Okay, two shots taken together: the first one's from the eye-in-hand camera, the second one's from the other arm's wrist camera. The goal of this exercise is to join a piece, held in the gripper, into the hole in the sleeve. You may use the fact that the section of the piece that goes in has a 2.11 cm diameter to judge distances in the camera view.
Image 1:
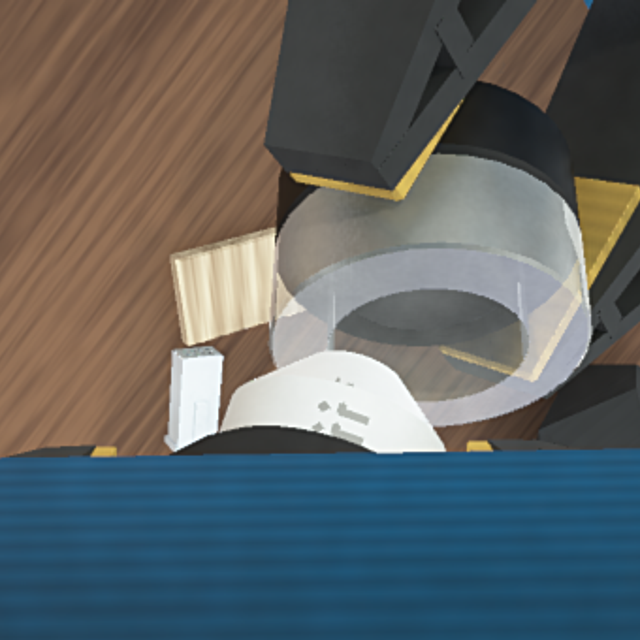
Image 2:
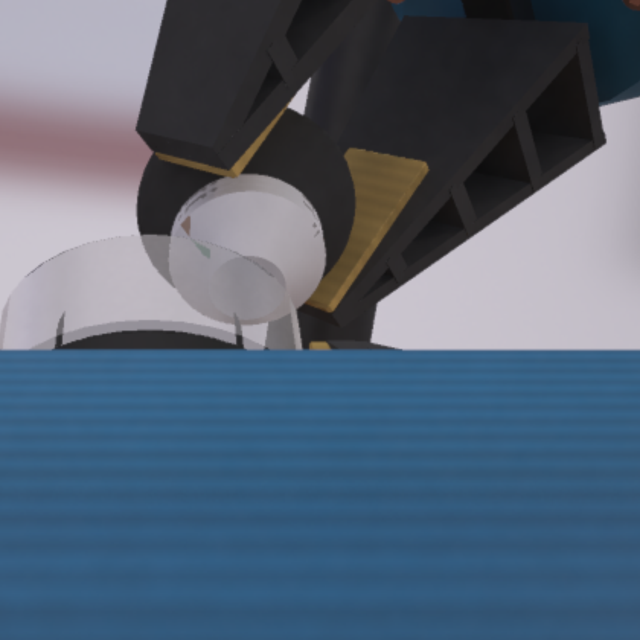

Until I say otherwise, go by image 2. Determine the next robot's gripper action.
Tilt the piece's tail end 3.1° to the left and 14.0° toward the viewer, pivoting on its leading end. Move the piece 1.25 cm to the left and 0.31 cm toward the viewer. Then slide it straight in.
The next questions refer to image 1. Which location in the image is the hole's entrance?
(426, 350)
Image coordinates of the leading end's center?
(353, 379)
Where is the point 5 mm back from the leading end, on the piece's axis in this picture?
(340, 423)
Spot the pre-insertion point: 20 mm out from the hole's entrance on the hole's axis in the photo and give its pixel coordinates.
(430, 516)
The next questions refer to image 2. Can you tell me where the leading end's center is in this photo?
(247, 288)
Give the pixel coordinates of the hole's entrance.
(149, 340)
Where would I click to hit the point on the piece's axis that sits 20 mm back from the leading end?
(244, 213)
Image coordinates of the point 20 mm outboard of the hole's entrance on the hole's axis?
(149, 224)
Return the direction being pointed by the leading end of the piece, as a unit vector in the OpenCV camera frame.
[-0.07, 0.64, -0.77]
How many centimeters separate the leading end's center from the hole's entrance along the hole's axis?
1.01 cm
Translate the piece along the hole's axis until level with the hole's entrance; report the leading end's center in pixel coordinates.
(253, 350)
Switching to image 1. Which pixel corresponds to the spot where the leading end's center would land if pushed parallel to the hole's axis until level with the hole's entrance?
(355, 294)
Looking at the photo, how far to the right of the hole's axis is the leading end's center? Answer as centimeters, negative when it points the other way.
-0.75
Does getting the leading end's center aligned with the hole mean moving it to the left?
no
